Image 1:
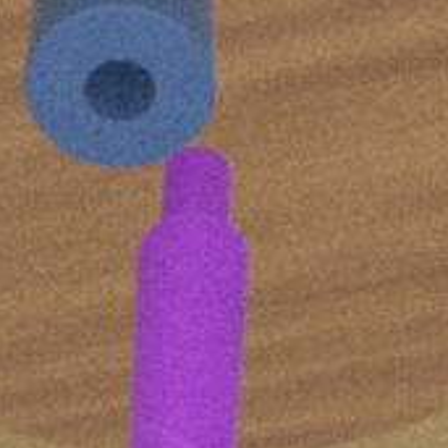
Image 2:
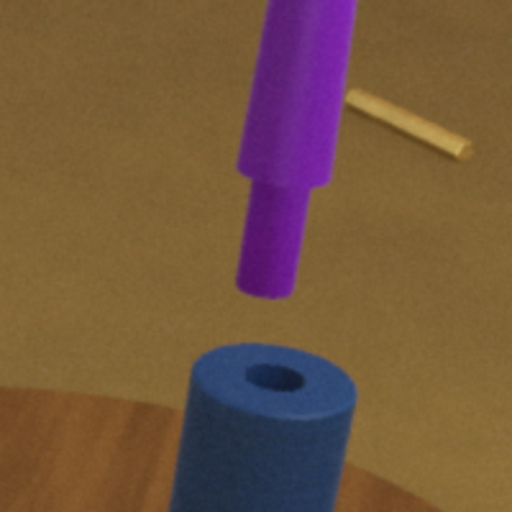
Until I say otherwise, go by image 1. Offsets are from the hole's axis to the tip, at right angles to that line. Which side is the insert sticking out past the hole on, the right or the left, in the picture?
right

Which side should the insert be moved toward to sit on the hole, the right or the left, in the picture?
left

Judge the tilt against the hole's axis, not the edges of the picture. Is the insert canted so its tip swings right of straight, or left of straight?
Right
